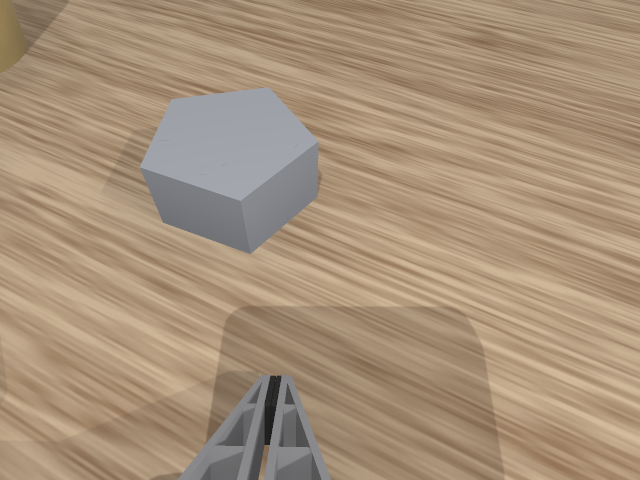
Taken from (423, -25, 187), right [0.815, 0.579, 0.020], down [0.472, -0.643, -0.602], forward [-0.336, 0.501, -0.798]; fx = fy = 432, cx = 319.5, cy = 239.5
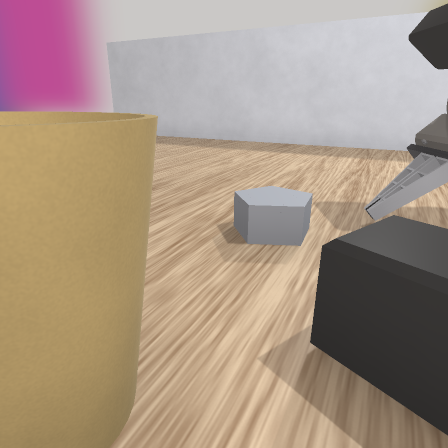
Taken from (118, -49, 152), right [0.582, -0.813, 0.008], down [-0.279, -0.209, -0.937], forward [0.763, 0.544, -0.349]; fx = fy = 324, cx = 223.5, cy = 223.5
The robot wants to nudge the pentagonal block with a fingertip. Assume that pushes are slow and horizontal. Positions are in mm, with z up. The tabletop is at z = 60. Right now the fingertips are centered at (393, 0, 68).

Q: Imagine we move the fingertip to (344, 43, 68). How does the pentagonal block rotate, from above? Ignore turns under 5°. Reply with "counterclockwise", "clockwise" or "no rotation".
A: no rotation

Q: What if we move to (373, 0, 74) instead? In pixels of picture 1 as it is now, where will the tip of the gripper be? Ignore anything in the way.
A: (217, 343)

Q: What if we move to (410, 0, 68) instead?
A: (325, 431)
